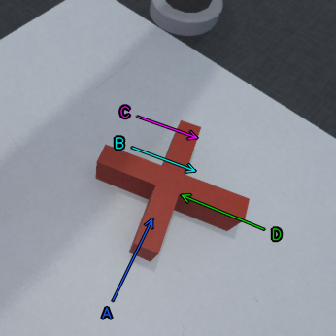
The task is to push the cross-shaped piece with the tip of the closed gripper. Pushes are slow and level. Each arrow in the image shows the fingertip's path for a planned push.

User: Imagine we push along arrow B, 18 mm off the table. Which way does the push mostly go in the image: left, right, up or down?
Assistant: right

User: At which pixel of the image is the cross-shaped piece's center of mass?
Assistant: [166, 187]

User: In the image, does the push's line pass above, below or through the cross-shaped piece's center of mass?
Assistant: Above it

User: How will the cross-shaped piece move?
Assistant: It slides, and turns clockwise by about 30° (seen from above).
